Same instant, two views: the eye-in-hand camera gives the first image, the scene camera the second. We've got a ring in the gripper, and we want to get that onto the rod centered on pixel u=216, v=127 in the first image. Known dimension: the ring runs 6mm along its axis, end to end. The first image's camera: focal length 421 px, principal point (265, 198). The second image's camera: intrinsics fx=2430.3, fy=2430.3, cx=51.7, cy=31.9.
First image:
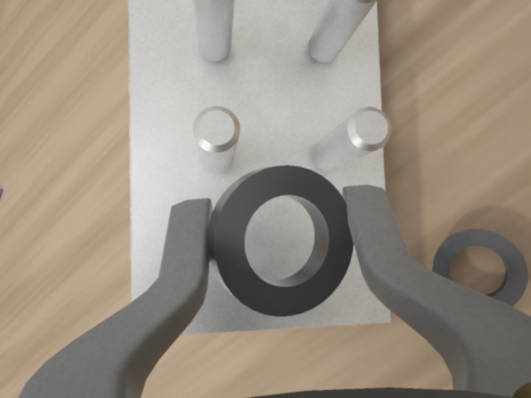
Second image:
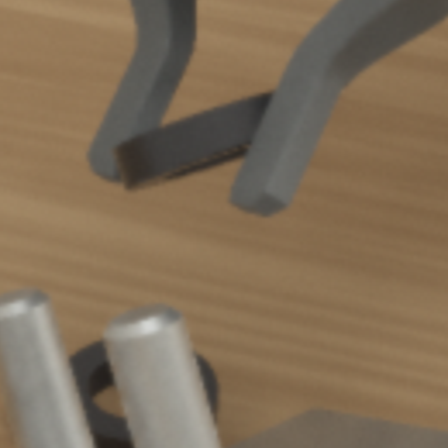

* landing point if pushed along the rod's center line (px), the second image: (244, 247)
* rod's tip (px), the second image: (139, 314)
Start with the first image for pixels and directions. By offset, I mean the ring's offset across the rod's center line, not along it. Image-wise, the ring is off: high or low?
Low
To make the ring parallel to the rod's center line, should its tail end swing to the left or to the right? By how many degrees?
left, 13°
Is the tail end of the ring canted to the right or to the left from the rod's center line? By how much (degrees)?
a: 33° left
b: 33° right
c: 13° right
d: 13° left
c
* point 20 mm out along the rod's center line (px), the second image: (94, 158)
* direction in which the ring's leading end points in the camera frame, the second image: [0.31, 0.94, -0.13]
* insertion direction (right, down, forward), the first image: [-0.11, 0.06, 0.99]
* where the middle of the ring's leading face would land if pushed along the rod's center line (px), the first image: (268, 235)
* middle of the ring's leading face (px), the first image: (276, 237)
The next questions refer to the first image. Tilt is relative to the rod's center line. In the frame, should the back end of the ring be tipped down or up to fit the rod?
up
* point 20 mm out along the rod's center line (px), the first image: (216, 100)
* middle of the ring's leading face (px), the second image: (220, 160)
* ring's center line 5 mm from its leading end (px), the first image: (286, 240)
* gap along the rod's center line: 11.8 mm
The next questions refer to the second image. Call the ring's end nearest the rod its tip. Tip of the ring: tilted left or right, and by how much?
Right by 3°
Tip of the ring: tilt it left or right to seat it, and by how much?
Left by 3°
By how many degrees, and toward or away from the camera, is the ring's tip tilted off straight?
14 degrees, toward the camera.
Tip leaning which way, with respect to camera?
Toward the camera.
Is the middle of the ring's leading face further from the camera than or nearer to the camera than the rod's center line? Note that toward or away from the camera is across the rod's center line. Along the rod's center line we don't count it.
further
